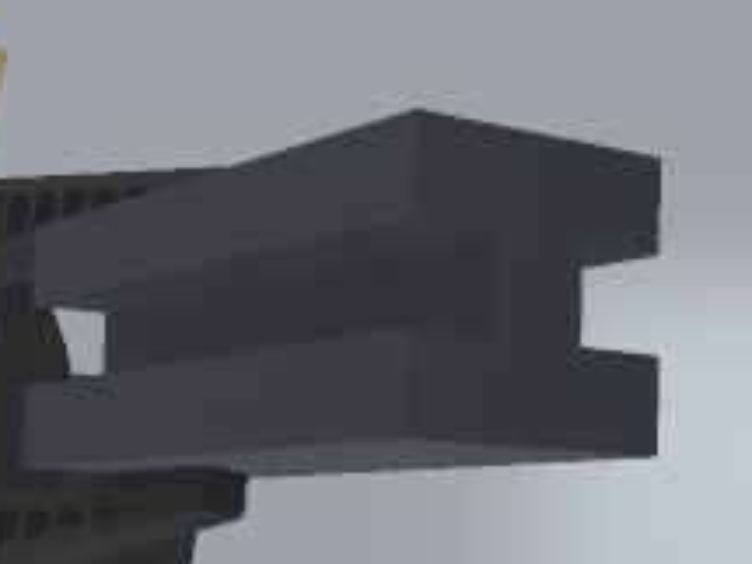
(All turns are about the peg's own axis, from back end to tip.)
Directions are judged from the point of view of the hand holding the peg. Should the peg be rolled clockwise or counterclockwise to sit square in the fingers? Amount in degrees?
Counterclockwise, 9 degrees
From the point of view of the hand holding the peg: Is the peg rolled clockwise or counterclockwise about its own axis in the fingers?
Clockwise
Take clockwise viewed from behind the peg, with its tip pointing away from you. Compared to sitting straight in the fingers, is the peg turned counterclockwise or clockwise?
Clockwise
